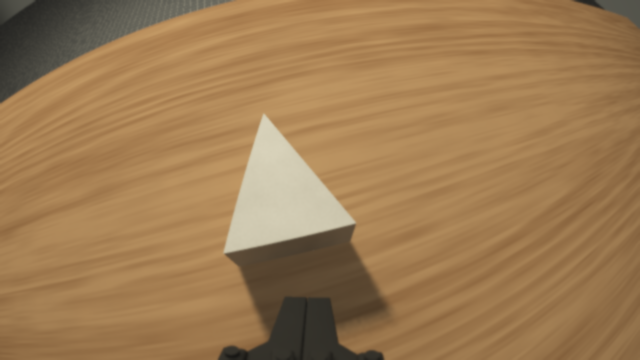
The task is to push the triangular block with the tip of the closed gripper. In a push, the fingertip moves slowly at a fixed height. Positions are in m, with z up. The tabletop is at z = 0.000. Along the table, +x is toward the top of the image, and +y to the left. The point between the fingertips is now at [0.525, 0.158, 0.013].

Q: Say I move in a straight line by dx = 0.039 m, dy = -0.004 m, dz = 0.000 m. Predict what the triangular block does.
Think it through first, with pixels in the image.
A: The push goes from [307, 311] to [317, 225].
In the image, it goes mostly up.
The center of mass is at [282, 201].
The push's line passes right of the center of mass.
Pushing up, right of the center of mass, turns it counterclockwise.
Answer: It slides, and turns counterclockwise by about 10° (seen from above).

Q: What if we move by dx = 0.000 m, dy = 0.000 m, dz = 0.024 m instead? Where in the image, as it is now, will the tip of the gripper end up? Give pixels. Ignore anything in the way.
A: [304, 305]
